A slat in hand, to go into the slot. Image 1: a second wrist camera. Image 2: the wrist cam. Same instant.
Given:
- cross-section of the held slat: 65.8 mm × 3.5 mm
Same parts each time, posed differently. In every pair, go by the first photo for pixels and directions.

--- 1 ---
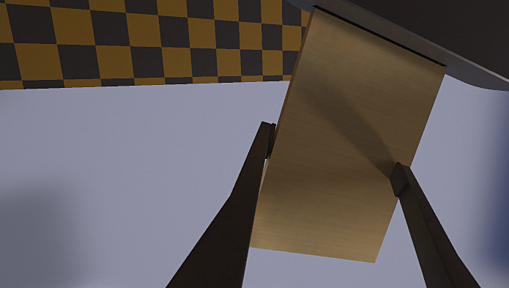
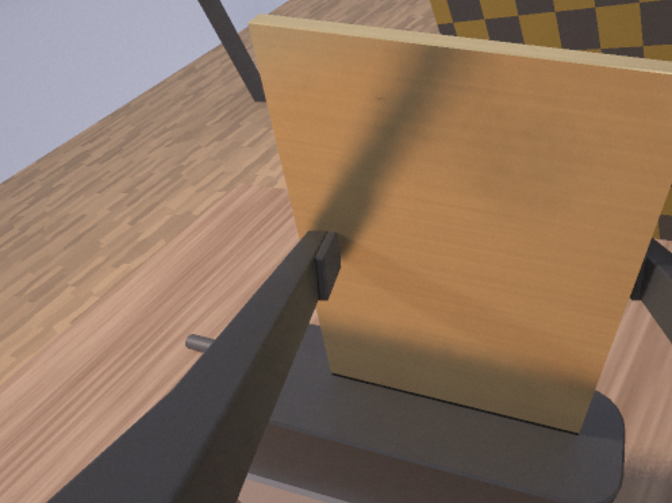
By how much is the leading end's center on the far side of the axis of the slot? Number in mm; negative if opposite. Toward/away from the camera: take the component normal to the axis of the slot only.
0

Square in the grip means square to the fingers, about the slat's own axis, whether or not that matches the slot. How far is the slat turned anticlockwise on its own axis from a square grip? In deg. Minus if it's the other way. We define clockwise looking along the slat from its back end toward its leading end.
-15.4

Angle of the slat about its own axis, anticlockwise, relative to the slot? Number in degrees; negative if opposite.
0.0

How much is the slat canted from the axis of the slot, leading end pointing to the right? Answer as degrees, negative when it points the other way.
0.0

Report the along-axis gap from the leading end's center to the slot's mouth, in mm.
1

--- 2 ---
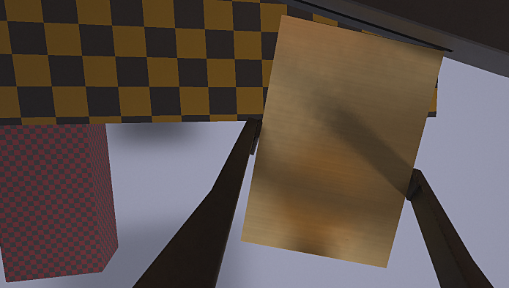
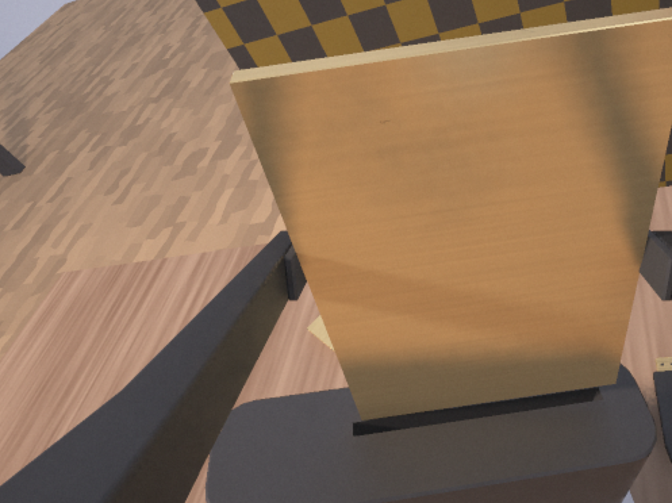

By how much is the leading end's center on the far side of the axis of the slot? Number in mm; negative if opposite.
2

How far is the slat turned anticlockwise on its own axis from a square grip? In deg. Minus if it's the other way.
5.7

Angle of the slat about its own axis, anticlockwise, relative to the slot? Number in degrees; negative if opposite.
-3.4

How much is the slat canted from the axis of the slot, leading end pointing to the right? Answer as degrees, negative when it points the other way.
-5.8

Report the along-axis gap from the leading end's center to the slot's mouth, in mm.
4

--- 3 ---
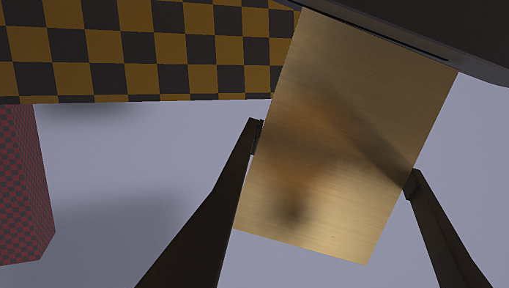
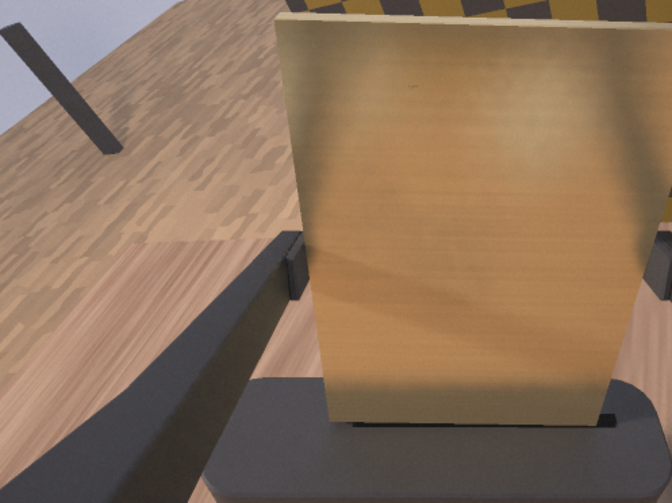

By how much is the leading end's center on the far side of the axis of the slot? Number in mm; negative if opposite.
1

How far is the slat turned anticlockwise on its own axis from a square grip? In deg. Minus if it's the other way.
0.1

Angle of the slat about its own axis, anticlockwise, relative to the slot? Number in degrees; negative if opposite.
0.0

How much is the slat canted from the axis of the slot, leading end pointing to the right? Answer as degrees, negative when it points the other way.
2.7

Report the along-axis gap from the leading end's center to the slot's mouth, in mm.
1

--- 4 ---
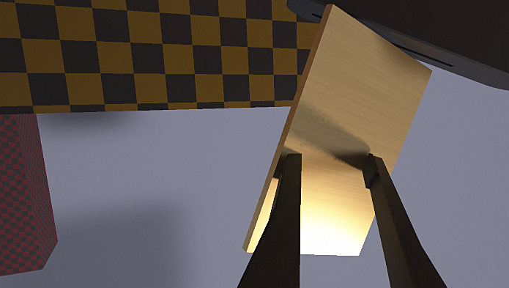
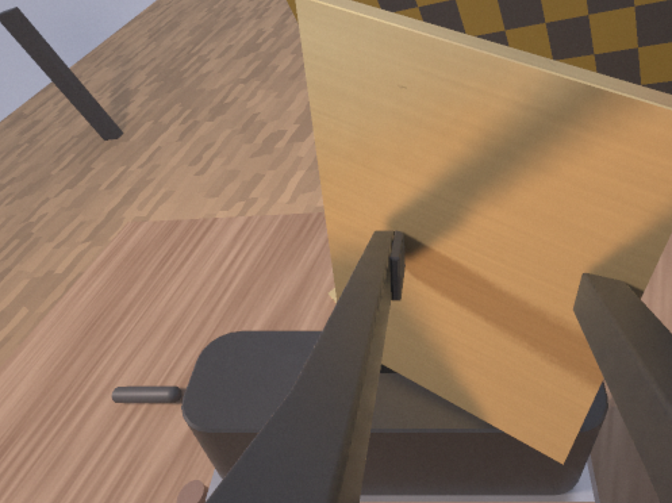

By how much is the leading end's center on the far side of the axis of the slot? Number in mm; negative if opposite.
-10

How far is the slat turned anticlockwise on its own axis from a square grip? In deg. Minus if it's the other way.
-30.8

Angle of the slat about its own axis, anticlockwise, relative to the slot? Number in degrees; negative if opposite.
-30.8

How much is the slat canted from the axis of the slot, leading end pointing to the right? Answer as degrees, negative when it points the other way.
1.9

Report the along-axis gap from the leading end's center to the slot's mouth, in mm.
2

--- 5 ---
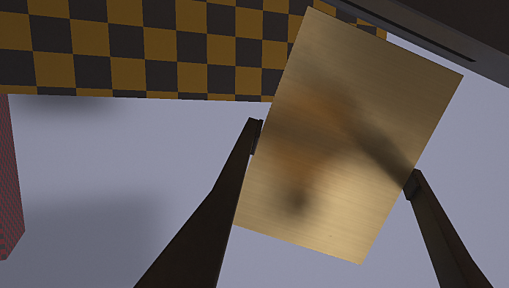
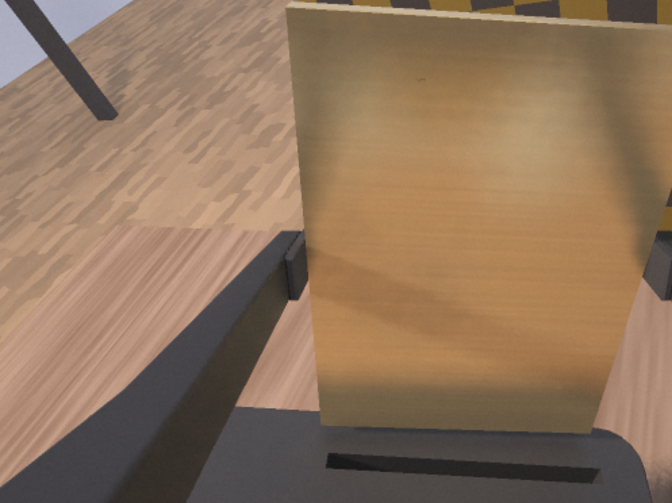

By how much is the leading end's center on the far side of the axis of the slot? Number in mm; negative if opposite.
10

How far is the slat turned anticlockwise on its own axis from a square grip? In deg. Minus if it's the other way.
0.6

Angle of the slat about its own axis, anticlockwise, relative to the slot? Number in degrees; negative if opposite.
1.9

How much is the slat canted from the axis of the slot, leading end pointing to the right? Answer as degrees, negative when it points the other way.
2.8

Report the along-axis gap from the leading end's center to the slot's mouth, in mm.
4
